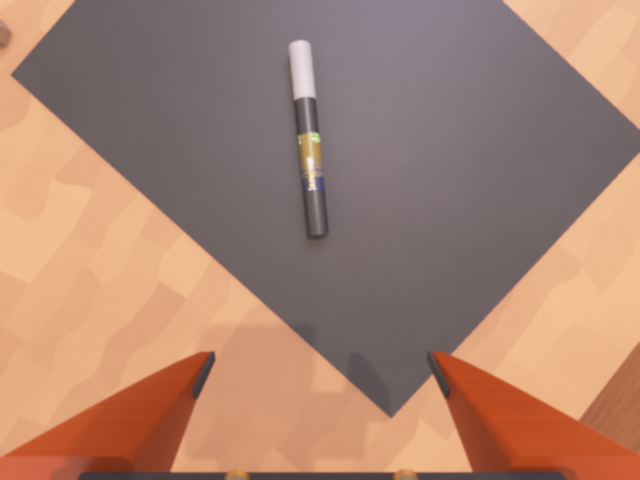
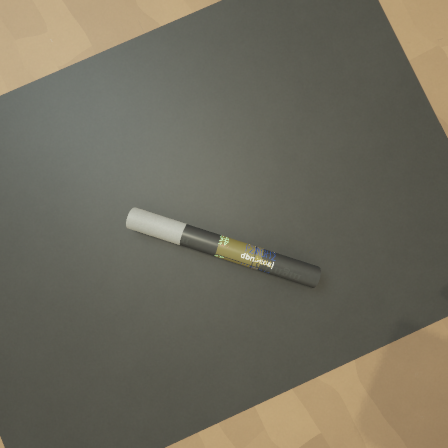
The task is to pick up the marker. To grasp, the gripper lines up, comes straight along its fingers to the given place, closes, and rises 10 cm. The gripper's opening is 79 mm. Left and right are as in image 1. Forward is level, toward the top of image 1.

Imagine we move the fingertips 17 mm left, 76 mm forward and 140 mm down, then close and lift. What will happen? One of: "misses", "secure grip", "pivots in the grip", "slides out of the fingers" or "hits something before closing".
secure grip
